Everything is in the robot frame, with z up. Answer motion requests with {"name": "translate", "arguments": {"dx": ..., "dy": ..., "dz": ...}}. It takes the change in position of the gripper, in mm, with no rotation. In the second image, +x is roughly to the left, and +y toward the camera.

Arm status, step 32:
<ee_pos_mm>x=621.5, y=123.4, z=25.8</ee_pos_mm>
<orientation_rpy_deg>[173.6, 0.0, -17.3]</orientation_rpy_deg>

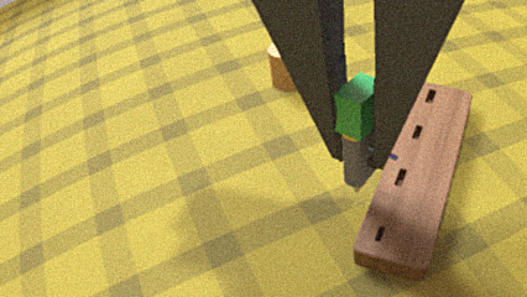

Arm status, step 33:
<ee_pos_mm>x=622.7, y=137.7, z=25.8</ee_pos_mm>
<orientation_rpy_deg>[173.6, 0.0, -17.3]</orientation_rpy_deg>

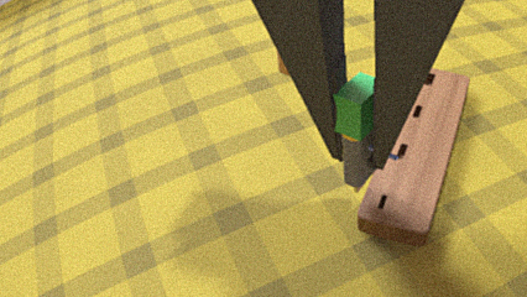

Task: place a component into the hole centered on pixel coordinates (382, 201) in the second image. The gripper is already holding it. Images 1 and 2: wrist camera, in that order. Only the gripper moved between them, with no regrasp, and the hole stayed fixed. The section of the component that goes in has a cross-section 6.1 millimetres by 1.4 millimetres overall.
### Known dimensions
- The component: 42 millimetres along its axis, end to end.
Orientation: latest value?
[173.6, 0.0, -17.3]
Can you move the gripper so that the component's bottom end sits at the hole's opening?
{"name": "translate", "arguments": {"dx": -8.0, "dy": 2.0, "dz": -5.2}}
